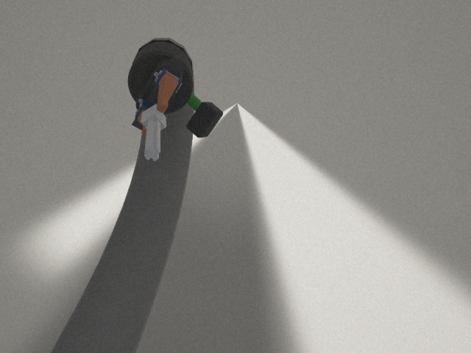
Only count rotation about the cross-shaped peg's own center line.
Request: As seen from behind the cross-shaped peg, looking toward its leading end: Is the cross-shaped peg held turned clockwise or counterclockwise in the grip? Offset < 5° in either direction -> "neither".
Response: Counterclockwise
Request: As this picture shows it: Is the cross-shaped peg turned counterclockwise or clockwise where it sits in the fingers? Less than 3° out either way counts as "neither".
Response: Clockwise
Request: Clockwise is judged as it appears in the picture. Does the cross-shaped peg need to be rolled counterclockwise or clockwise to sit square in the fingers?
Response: Counterclockwise
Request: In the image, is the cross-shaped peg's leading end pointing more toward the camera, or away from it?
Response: Toward
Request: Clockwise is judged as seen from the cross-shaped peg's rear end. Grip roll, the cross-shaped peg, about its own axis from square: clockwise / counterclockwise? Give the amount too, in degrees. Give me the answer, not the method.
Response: Counterclockwise, 26°
